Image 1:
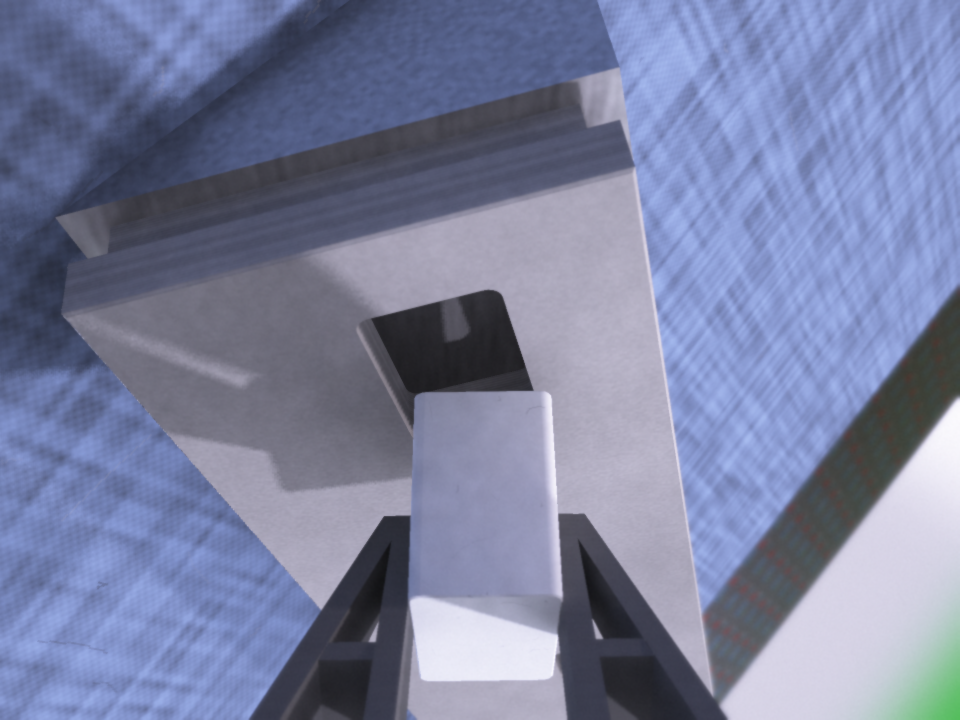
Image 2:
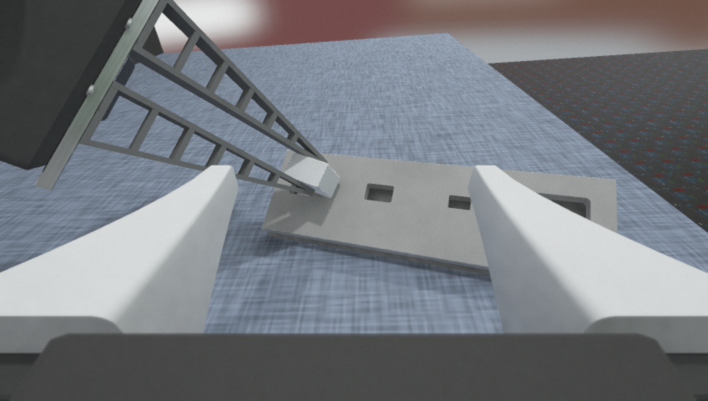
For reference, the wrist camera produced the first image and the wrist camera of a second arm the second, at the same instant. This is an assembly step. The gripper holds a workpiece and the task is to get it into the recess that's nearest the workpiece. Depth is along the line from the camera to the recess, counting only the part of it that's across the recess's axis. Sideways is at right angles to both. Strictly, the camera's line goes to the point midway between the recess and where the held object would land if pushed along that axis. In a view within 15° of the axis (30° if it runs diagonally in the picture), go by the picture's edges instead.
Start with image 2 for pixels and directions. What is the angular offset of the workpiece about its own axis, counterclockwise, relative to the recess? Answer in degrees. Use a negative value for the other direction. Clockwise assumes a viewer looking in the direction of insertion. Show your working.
Across its leading end, its midline runs from (315, 192) to (324, 171)
Matched to the recess, that would run from (317, 193) to (322, 170)
So it's rolled about 12° clockwise
So: -12
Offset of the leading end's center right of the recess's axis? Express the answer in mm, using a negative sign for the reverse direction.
+7.2
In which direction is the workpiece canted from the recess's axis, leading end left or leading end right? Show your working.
Leading end at (319, 181)
20 mm back along its center line: (308, 172)
If it were straight, that would be at (309, 168)
The difference has a component of 2.9 px left
At about 1.55 px/mm, that's 2.9 / 1.55 = 1.9 mm
Its tail end leans asin(1.9 / 20) = 5° that way, so its leading end points right
So: Right
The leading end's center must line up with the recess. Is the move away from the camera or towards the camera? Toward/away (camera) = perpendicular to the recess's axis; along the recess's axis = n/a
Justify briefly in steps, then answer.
Image 2: leading end at (319, 181), recess at (308, 184)
Image 1: leading end at (483, 447), recess at (453, 371)
Let g be the gap along the axis, d the offset away from image 2's camera, and s the offset to the right in image 2
s ≈ 7.2 mm
In image 2 it looks -3.6 mm out along the axis: 0.54 g + 0.84 d - 0.02 s = -3.6
In image 1 it looks 10.2 mm out along the axis: 0.8 g - 0.51 d + 0.3 s = 10.2
Solving: g = 5.3 mm, d = -7.5 mm
So: Away
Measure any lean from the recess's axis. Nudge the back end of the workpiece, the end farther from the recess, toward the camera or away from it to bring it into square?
Away from it
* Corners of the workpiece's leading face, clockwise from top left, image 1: (413, 391), (551, 389), (543, 494), (424, 496)
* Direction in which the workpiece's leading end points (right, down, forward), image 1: [-0.01, -0.81, 0.59]
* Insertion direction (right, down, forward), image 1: [-0.13, -0.78, 0.61]
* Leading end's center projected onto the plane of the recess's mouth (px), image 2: (322, 184)
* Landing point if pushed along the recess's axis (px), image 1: (478, 414)
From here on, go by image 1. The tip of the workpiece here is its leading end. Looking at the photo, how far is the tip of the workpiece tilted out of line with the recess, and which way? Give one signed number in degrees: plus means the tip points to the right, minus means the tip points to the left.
7°
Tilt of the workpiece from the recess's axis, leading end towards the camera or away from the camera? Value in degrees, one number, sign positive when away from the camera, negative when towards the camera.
-1
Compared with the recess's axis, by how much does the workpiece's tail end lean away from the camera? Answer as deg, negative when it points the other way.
+1
